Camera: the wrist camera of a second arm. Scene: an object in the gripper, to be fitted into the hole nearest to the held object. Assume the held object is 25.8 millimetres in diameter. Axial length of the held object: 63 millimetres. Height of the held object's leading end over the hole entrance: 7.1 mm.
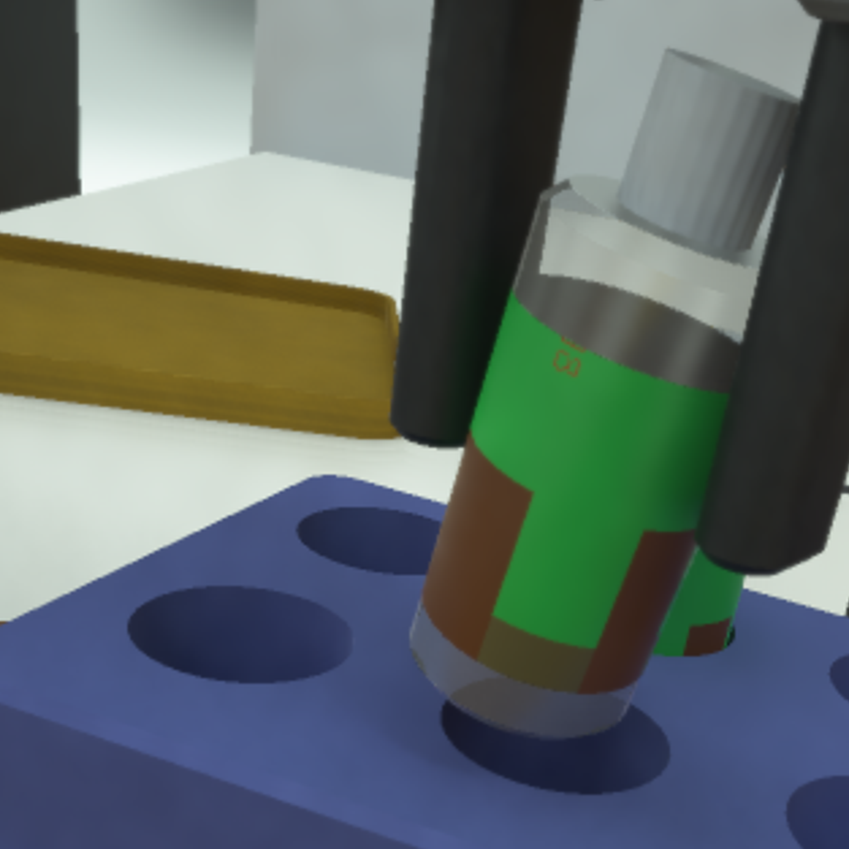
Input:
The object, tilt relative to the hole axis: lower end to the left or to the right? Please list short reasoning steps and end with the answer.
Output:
Lower end at (516, 678)
50 mm back along its center line: (680, 231)
If it were straight, that would be at (601, 201)
The difference has a component of 83.0 px to the right
At about 10.96 px/mm, that's 83.0 / 10.96 = 7.6 mm
Its rear end leans asin(7.6 / 50) = 9° that way, so its lower end points to the left
Final answer: left
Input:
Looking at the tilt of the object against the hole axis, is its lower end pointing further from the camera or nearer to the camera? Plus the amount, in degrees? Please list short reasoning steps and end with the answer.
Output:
If it were straight, the object would be seen about 64° from end-on
It's seen about 59° from end-on
Its rear end leans 64 - 59 = 5° nearer to the camera, so its lower end points further from the camera
Final answer: 5° further
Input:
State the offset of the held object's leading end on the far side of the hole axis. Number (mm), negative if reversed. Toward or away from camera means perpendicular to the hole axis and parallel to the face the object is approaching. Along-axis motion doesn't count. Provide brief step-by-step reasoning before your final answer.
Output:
Lower end at (516, 678), hole at (556, 730)
Gap along the axis ≈ 7.1 mm
Pushed straight in, it lands at (506, 732)
Its miss has a component of 12.0 px nearer to the camera
Scale that way ≈ 4.09 px/mm
Offset = 12.0 / 4.09 = 2.9 mm
Final answer: -2.9
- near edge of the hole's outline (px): (547, 790)
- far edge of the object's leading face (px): (527, 633)
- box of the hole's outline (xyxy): [440, 675, 669, 794]
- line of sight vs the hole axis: 62°
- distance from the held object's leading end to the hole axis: 6.4 mm
